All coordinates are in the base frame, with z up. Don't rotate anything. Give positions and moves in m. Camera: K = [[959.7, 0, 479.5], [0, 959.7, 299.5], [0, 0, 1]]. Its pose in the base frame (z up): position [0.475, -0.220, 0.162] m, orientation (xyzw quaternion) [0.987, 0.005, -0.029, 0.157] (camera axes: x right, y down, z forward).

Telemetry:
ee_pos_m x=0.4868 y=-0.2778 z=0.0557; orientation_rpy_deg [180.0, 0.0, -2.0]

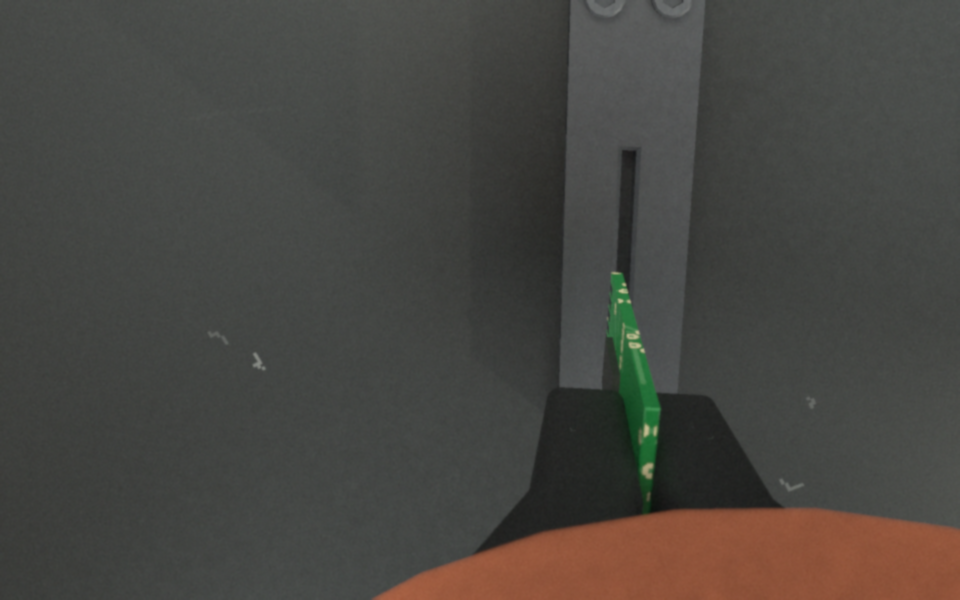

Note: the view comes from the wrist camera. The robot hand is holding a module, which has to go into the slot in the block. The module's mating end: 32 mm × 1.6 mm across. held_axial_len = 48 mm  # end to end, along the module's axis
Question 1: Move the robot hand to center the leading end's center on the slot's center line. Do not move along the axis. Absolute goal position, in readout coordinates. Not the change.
x=0.4899 y=-0.2628 z=0.0557
